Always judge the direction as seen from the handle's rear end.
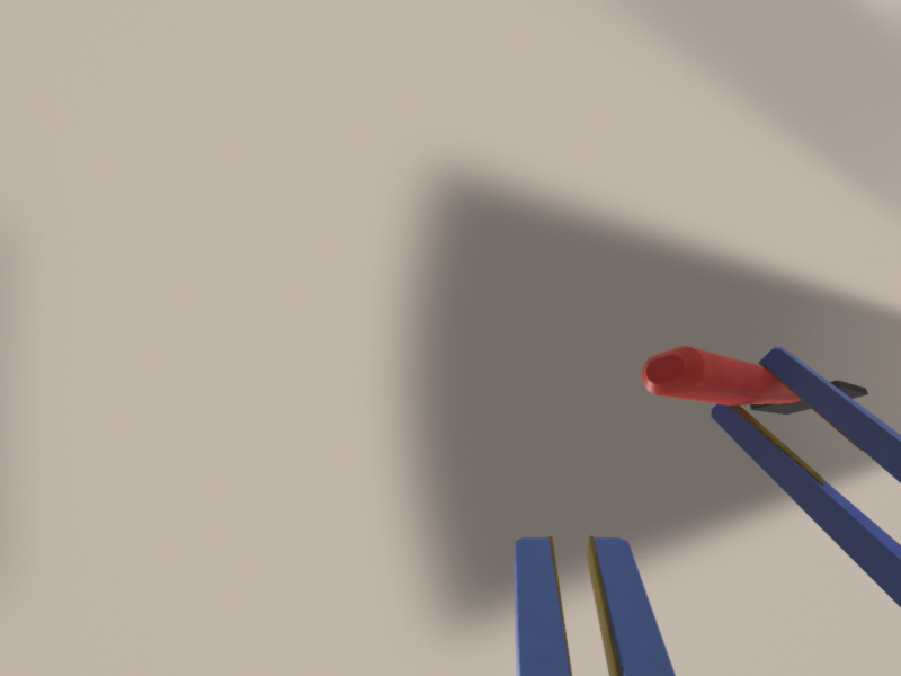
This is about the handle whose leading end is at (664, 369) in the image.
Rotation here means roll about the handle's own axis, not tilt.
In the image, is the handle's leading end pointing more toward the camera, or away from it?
Toward

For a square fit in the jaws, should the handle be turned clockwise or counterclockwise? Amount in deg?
Clockwise, 30 degrees
